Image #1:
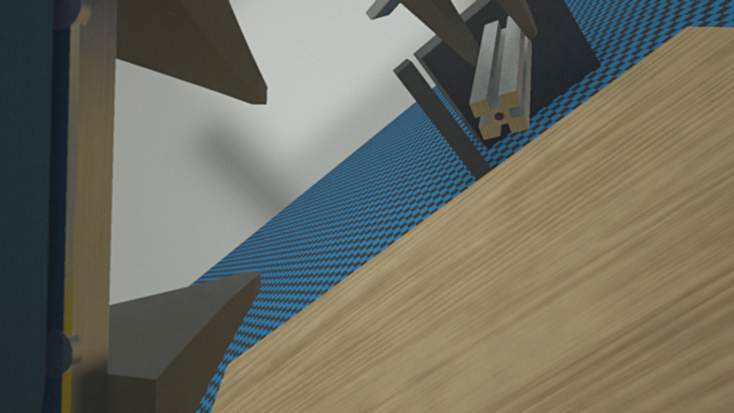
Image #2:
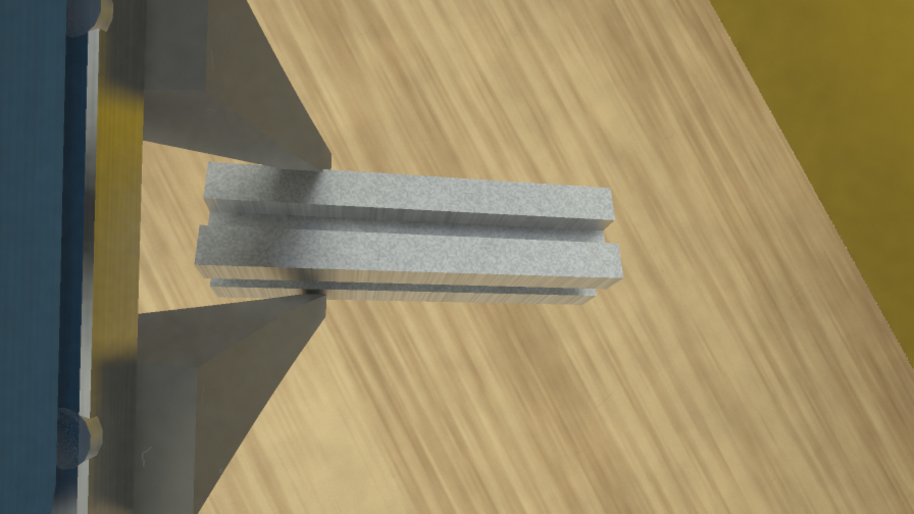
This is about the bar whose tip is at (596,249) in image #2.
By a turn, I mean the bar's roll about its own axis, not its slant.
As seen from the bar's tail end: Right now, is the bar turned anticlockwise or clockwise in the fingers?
anticlockwise
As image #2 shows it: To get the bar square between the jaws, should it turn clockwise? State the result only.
yes
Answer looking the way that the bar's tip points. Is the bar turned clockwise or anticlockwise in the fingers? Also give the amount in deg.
anticlockwise, 22°
